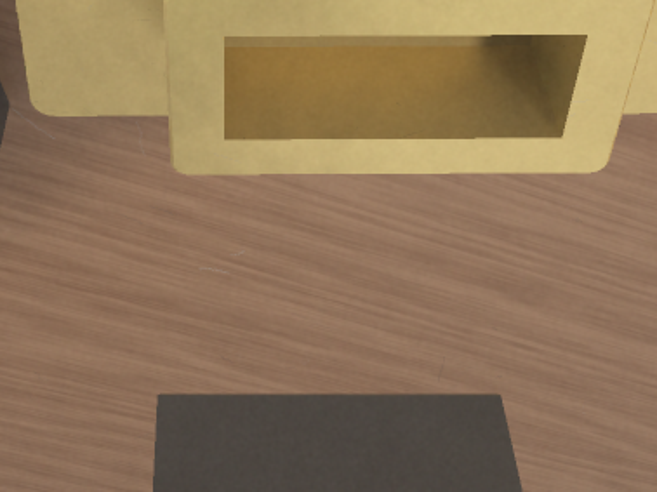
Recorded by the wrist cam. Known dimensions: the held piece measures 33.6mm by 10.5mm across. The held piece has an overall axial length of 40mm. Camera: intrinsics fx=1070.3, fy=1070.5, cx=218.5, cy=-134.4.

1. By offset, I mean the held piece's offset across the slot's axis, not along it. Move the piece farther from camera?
No

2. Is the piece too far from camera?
Yes

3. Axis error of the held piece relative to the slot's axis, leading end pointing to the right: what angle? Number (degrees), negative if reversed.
0
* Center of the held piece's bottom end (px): (325, 420)
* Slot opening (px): (399, 89)
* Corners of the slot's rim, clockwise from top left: (223, 36), (588, 34), (562, 138), (224, 139)
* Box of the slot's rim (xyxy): [223, 34, 588, 139]
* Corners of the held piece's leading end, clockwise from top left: (157, 391), (500, 391), (485, 447), (160, 447)
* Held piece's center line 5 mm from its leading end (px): (330, 471)
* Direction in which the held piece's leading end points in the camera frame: [0.00, -0.56, 0.83]

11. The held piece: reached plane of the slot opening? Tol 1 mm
No
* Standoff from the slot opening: 27.4 mm
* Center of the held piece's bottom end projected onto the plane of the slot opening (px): (307, 198)
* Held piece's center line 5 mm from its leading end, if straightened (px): (330, 471)
